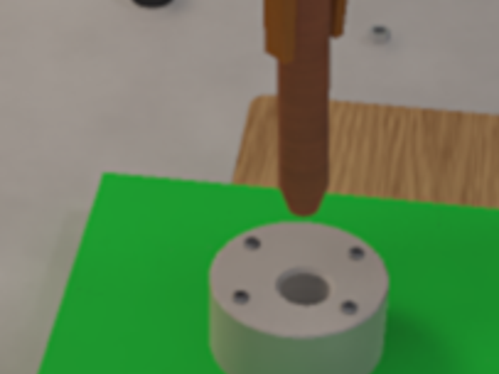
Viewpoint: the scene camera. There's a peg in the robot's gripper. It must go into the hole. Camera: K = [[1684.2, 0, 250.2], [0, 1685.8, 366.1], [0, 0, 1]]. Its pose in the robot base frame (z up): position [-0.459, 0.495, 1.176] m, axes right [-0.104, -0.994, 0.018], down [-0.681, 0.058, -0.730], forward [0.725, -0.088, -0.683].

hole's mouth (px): (305, 286)
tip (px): (303, 207)
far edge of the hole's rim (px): (306, 269)
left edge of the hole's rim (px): (279, 284)
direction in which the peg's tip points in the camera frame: [0.02, 0.72, 0.70]
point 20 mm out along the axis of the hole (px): (307, 242)
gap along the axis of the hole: 33.2 mm
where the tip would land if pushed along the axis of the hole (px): (300, 280)
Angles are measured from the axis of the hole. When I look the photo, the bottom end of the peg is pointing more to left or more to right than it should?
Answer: right
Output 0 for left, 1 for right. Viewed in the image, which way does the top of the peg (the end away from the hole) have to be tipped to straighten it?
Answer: 1
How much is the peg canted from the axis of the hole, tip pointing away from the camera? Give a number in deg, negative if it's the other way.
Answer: +1
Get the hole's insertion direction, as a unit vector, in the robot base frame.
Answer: [0.00, 0.00, -1.00]
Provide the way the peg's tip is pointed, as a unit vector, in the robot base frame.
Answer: [0.02, -0.04, -1.00]
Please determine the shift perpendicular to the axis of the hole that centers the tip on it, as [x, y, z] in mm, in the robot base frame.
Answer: [-3.2, -1.5, 0.0]
